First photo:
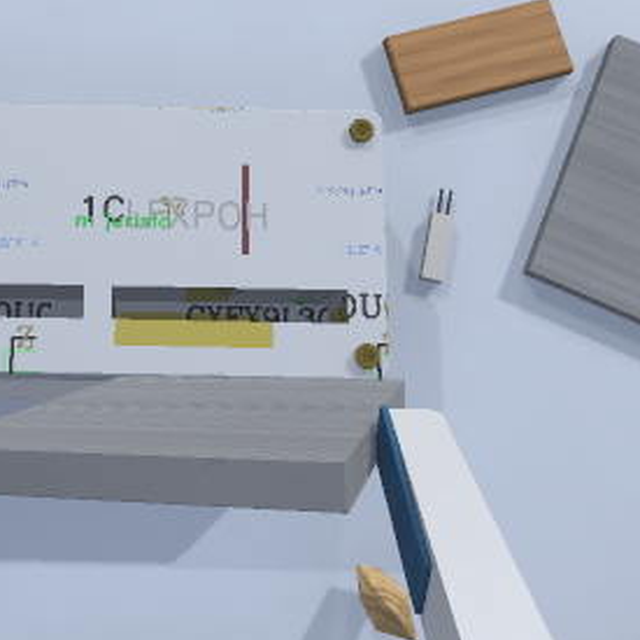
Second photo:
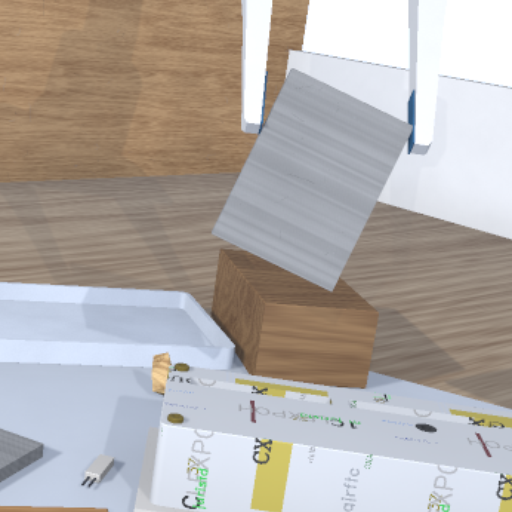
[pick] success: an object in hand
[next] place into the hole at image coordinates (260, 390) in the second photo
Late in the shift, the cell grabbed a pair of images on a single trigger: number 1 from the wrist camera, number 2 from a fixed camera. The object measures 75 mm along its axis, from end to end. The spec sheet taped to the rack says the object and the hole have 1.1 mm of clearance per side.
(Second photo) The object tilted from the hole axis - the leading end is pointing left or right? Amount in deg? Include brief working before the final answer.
Leading end at [271, 262]
50 mm back along its center line: [325, 152]
If it were straight, that would be at [289, 142]
The difference has a component of 37.2 px right
At about 2.49 px/mm, that's 37.2 / 2.49 = 14.9 mm
Its top leans asin(14.9 / 50) = 17° that way, so its leading end points left
Answer: left, 17 deg
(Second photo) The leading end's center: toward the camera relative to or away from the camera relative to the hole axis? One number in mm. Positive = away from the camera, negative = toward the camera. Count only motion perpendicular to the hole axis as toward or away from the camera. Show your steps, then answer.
Leading end at [271, 262], hole at [260, 390]
Gap along the axis ≈ 47.6 mm
Pushed straight in, it lands at [254, 370]
Its miss has a component of 18.4 px away from the camera
Scale that way ≈ 0.83 px/mm
Offset = 18.4 / 0.83 = 22.2 mm
Answer: 22.2
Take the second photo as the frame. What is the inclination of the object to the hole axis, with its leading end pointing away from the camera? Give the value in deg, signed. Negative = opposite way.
-12
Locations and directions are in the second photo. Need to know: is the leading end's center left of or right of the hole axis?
left
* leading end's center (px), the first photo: [257, 392]
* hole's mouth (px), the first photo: [229, 304]
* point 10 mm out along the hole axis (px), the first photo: [232, 299]
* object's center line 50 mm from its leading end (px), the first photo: [180, 440]
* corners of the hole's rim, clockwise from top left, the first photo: [112, 285], [347, 290], [348, 323], [111, 319]
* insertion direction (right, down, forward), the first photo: [0.00, 0.22, 0.97]
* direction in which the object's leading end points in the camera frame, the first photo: [0.32, 0.05, 0.95]
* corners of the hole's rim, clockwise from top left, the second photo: [191, 377], [330, 397], [332, 404], [190, 384]
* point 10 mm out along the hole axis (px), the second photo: [264, 367]
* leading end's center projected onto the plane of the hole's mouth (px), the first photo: [238, 400]
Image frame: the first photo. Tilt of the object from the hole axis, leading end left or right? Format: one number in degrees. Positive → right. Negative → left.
18
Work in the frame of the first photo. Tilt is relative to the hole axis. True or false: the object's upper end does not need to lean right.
false
